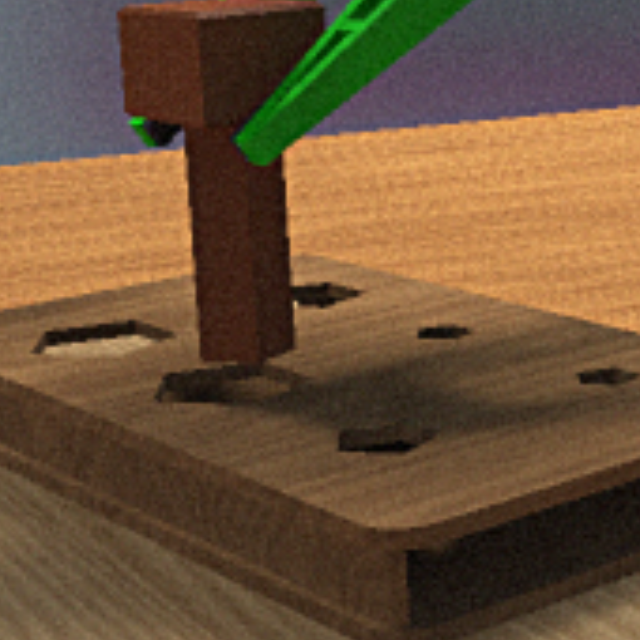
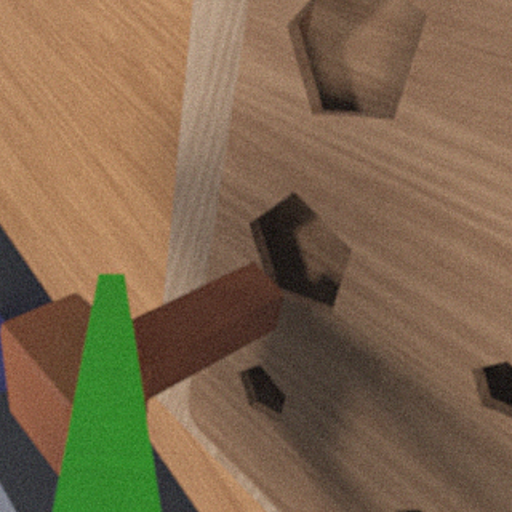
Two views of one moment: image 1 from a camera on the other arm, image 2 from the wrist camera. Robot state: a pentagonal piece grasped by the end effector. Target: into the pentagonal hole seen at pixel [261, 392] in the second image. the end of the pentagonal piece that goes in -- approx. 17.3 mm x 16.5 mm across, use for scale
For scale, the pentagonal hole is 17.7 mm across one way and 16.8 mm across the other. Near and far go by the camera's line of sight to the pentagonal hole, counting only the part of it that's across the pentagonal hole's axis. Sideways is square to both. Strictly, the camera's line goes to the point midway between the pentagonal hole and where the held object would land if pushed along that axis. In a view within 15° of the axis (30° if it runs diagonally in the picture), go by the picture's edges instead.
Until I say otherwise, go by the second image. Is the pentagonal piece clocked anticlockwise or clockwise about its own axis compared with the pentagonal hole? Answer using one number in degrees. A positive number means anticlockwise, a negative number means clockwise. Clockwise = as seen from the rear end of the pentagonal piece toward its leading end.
1
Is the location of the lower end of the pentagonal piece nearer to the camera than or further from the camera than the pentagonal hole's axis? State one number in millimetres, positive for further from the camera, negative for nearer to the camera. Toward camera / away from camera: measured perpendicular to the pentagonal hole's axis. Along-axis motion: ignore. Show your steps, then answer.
The second image: leading end at [257, 295], pentagonal hole at [261, 392]
The first image: leading end at [244, 352], pentagonal hole at [384, 438]
Let g be the gap along the axis, d the offset away from the second image's camera, and s the offset downward in the second image
s ≈ -22.0 mm
In the second image it looks -11.9 mm out along the axis: 0.82 g + 0.57 d + 0.04 s = -11.9
In the first image it looks 16.8 mm out along the axis: 0.95 g - 0.3 d + 0.02 s = 16.8
Solving: g = 8.3 mm, d = -31.2 mm
Answer: -31.2
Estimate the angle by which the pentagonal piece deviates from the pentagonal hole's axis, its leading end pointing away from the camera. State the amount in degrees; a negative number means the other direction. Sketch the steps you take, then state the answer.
If it were straight, the pentagonal piece would be seen about 51° from end-on
It's seen about 51° from end-on
Its rear end leans 51 - 51 = 0°
Answer: 0
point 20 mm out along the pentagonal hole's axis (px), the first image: [378, 320]
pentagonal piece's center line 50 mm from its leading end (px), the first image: [225, 72]
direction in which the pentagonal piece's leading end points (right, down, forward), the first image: [0.03, 0.98, 0.21]
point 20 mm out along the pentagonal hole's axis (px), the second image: [208, 425]
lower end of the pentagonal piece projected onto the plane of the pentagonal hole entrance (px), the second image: [281, 283]
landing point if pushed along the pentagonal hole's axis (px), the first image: [247, 396]
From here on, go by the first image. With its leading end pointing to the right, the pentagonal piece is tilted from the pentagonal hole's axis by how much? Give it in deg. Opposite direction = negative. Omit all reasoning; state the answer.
0
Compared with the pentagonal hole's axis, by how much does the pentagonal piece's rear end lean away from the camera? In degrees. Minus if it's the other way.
0
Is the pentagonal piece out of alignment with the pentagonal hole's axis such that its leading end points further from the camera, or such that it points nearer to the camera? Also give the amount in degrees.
0 degrees
